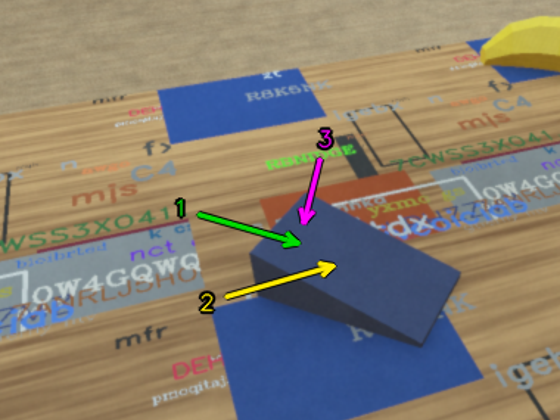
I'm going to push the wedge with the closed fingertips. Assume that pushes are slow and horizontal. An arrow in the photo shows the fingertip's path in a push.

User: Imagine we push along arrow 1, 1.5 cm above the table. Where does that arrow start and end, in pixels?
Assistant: From (199, 214) to (297, 243)

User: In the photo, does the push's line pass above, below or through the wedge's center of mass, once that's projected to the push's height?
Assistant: Through it

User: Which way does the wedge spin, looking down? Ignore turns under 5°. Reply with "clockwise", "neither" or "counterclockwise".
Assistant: neither
